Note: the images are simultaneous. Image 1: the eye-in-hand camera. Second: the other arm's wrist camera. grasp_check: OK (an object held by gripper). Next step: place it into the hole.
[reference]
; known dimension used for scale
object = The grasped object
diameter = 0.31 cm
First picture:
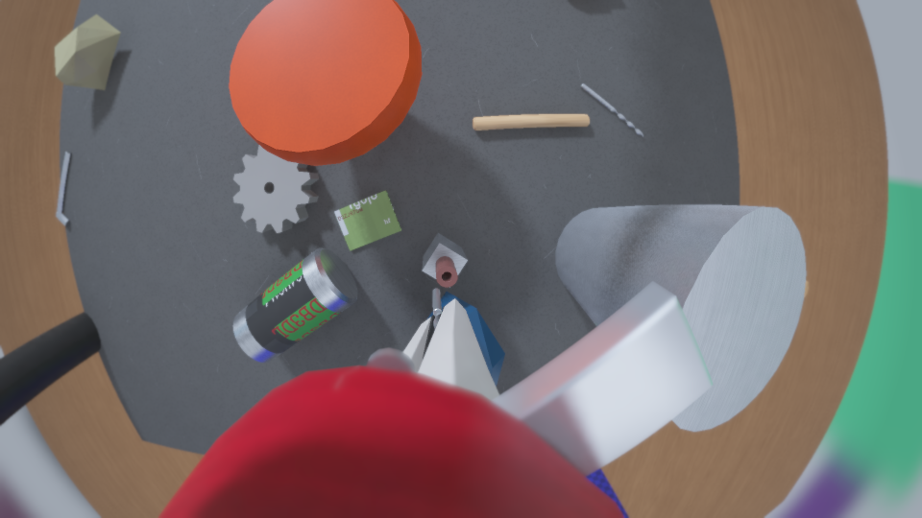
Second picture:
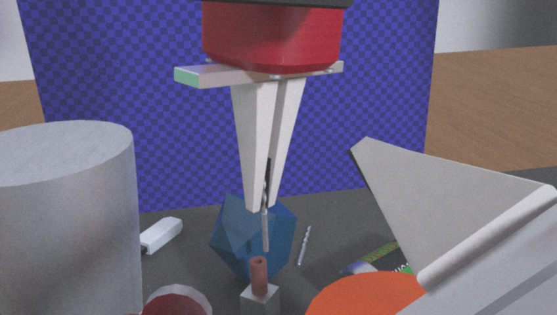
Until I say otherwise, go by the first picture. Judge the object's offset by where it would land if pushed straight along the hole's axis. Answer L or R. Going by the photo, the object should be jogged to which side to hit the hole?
R
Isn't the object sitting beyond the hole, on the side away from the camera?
Yes
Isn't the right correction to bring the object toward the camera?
Yes
